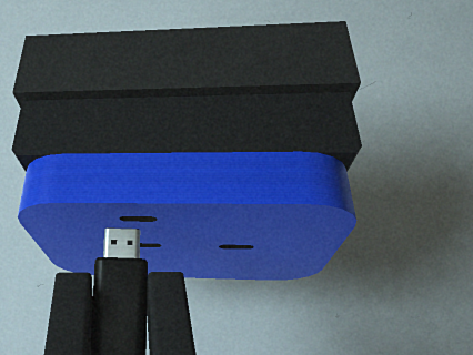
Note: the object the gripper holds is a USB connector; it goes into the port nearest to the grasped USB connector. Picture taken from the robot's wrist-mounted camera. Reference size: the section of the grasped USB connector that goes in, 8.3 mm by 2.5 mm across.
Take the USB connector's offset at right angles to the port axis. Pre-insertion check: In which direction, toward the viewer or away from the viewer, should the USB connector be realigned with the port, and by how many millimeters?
Away from the viewer, 2 mm
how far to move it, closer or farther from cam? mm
farther, 2 mm
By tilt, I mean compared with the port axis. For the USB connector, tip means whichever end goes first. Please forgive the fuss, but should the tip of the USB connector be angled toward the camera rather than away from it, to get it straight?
No
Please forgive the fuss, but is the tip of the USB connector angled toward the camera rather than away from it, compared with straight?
Yes
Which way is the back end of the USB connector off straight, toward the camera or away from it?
Away from the camera, by 12.5°.
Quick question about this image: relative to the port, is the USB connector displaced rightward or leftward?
It's displaced leftward.
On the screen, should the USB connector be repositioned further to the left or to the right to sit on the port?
It should be repositioned further to the right.
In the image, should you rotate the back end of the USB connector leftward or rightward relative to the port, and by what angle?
Leftward, 1.8°
